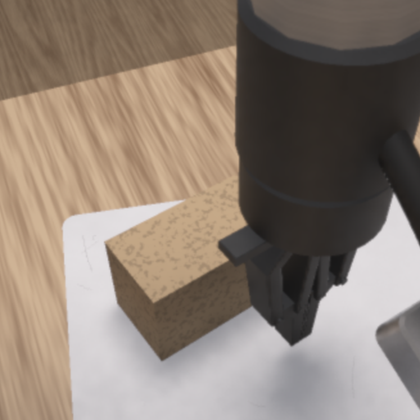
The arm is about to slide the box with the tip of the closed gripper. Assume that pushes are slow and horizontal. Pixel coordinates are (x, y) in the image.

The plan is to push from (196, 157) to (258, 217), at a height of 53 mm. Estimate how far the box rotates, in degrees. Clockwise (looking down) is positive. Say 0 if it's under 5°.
34
